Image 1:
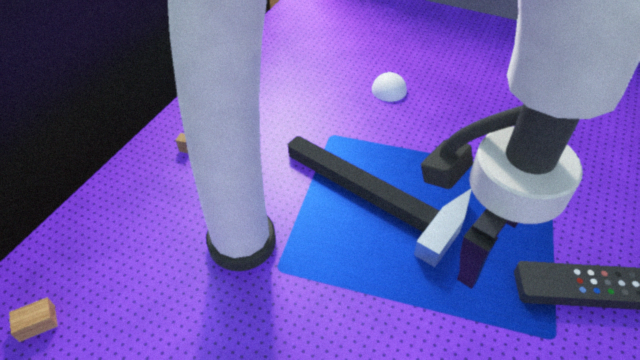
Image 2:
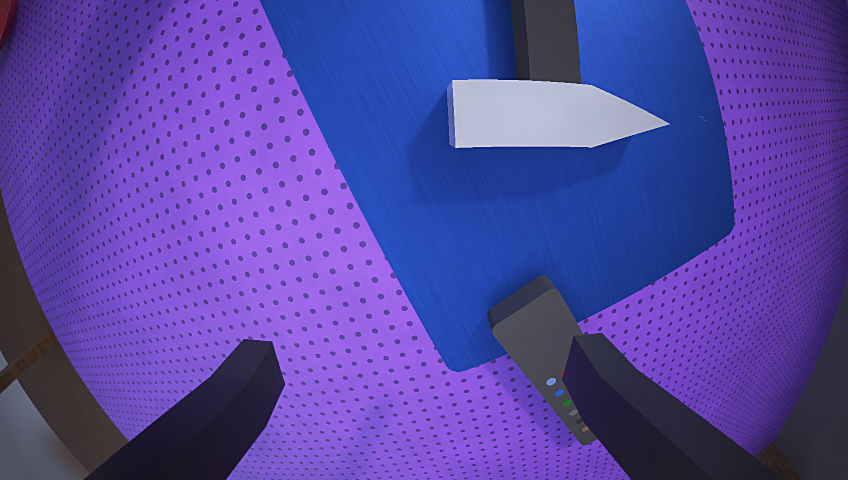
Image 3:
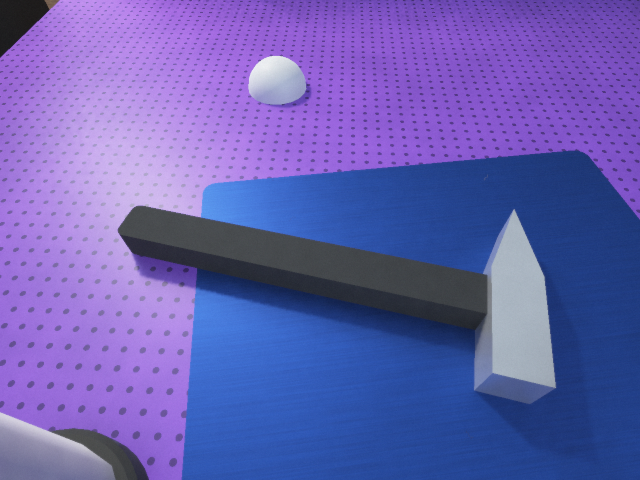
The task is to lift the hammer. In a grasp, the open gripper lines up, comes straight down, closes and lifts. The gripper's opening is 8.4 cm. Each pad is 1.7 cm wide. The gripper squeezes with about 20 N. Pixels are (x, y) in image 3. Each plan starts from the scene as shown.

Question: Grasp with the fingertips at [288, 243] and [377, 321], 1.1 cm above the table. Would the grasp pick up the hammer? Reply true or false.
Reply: false

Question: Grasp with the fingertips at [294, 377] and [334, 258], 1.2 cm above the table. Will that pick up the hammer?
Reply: No
